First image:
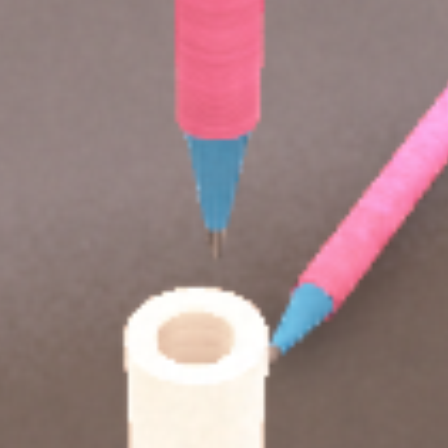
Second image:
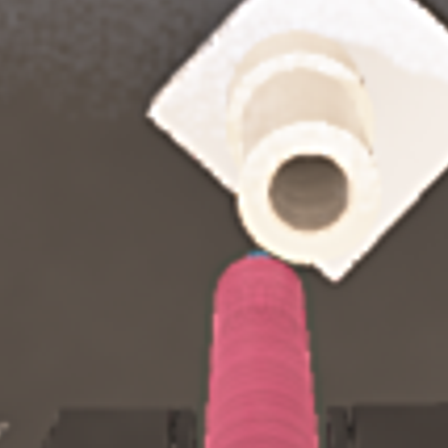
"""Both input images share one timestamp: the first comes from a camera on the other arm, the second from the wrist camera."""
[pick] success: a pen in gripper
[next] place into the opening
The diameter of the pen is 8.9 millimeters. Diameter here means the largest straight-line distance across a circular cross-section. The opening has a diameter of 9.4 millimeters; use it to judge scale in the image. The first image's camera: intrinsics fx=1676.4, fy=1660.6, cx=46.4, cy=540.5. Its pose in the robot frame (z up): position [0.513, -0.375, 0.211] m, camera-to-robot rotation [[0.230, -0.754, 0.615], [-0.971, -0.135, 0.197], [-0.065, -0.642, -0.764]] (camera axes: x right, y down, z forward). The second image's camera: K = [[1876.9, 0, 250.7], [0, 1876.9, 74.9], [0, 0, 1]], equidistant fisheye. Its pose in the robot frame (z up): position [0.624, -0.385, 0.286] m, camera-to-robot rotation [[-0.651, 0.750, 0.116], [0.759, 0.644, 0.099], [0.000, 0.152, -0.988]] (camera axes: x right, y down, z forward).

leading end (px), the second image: (258, 251)
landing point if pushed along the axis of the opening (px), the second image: (258, 239)
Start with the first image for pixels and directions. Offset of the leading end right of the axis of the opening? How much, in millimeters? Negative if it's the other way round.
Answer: 2.2
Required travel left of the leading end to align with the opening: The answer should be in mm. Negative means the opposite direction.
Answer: 2.2
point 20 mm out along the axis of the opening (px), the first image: (196, 198)
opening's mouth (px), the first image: (196, 334)
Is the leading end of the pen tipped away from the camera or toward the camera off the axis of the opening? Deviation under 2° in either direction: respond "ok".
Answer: ok
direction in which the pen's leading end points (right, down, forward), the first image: [0.07, 0.64, 0.76]
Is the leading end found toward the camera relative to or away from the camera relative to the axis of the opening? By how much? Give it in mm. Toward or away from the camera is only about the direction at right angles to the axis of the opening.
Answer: 7.7 mm away
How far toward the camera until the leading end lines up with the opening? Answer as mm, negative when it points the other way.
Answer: 7.7
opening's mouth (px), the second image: (309, 193)
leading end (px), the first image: (215, 256)
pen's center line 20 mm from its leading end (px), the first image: (217, 113)
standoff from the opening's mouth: 5.3 mm
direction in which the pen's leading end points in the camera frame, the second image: [0.00, -0.15, 0.99]
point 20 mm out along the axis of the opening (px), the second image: (315, 234)
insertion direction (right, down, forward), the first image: [0.07, 0.64, 0.76]
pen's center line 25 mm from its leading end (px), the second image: (259, 312)
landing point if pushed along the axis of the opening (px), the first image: (215, 290)
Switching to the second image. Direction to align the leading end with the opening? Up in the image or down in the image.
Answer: up
